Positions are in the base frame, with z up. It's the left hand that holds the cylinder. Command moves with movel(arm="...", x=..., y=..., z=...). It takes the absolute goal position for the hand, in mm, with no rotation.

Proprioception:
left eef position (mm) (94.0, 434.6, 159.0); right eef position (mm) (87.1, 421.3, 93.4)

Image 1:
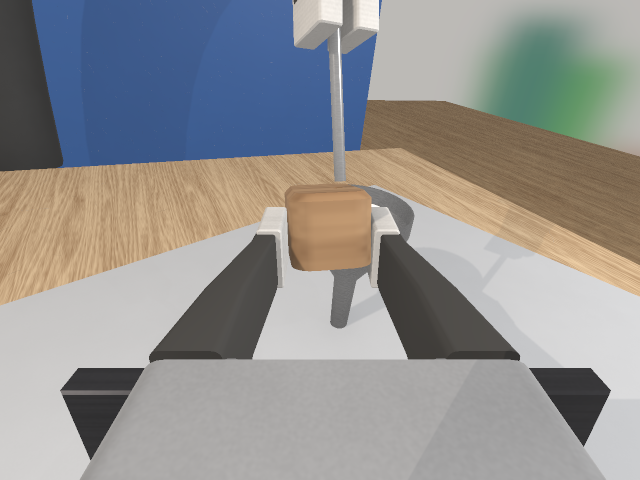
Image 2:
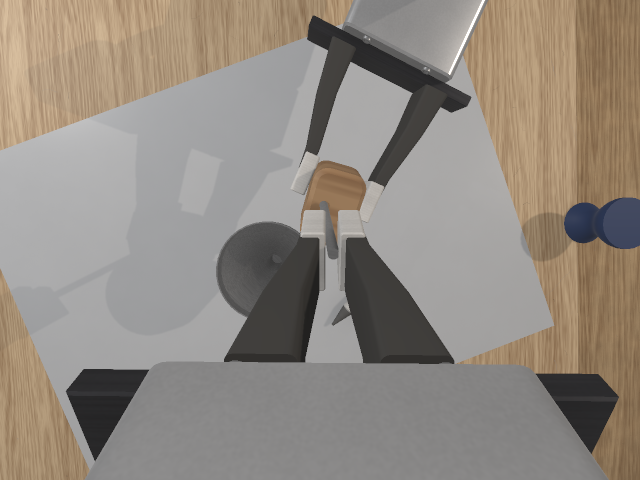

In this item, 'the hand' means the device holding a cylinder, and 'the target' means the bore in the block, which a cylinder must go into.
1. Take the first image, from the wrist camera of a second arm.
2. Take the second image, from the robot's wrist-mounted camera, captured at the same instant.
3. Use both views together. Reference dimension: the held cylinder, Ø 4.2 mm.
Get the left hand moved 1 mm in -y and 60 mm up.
movel(arm="left", x=94.0, y=433.6, z=219.0)
